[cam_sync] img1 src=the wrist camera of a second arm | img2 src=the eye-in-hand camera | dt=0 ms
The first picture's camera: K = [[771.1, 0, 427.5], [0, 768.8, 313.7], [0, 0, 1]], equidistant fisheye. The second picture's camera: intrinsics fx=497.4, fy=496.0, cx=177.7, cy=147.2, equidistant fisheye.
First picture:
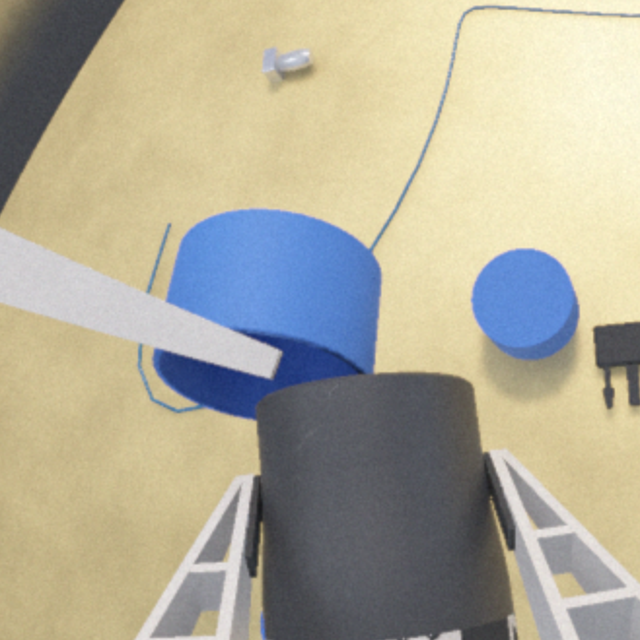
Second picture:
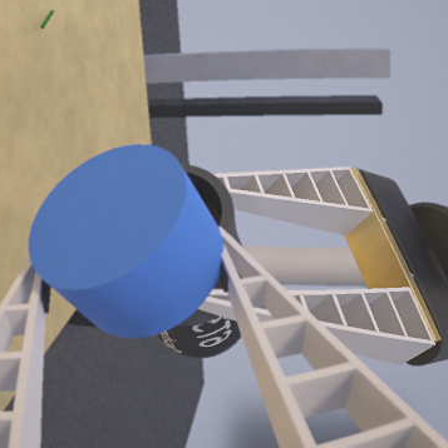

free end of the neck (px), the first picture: (364, 396)
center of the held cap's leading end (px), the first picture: (261, 382)
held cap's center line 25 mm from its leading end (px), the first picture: (277, 280)
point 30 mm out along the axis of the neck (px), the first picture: (350, 252)
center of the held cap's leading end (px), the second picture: (149, 266)
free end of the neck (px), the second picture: (168, 213)
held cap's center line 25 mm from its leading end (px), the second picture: (106, 216)
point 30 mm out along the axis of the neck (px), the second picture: (150, 155)
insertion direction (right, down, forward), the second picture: [0.15, 0.64, 0.75]
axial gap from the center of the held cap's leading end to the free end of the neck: 7 mm
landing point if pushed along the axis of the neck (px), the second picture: (153, 275)
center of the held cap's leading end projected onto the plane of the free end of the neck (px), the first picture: (263, 413)
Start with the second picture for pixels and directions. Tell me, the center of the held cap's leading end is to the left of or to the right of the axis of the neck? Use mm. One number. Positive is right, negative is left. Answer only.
-11
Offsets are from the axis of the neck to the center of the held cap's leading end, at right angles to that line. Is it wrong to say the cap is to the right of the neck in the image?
Yes
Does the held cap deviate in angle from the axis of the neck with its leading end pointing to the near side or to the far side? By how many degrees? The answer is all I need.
near side, 12 deg
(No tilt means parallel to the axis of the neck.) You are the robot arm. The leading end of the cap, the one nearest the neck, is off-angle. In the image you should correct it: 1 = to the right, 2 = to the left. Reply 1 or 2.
2
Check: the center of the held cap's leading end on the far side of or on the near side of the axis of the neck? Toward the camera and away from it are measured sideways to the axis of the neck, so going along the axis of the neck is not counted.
near side
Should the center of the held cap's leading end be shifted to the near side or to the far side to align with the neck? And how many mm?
far side, 20 mm
